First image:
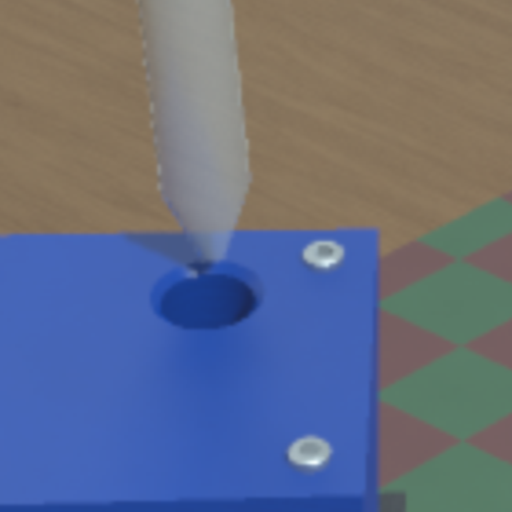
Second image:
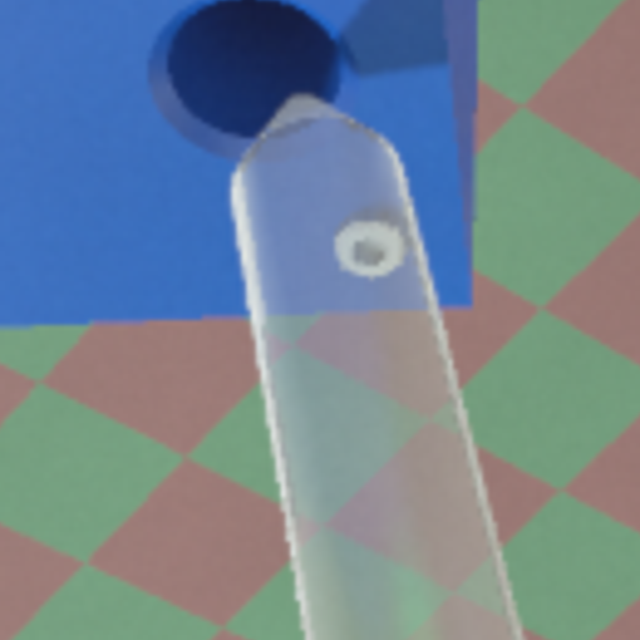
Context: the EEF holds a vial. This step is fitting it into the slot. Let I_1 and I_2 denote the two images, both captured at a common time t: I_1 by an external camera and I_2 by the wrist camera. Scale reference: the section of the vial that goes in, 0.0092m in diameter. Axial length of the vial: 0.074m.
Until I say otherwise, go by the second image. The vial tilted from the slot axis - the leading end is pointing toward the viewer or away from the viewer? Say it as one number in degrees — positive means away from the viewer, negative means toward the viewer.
+7.0

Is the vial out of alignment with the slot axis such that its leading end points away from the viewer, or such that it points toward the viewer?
Away

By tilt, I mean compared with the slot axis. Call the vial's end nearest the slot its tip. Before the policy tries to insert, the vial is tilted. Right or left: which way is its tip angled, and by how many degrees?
Left, 8.6 degrees

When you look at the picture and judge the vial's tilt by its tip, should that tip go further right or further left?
The tip should go further right.
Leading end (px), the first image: [213, 256]
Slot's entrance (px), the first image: [207, 294]
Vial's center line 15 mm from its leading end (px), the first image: [198, 126]
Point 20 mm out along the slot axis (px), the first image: [202, 136]
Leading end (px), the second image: [302, 113]
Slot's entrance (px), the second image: [253, 79]
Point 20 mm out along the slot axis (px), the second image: [227, 310]
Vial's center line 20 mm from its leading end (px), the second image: [345, 315]
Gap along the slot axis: 2.8 mm
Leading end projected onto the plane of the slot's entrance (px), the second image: [305, 83]
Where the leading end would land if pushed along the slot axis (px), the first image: [214, 278]

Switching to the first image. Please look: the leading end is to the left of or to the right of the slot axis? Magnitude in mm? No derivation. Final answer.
0.7 mm right

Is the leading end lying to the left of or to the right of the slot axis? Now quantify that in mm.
0.7 mm right
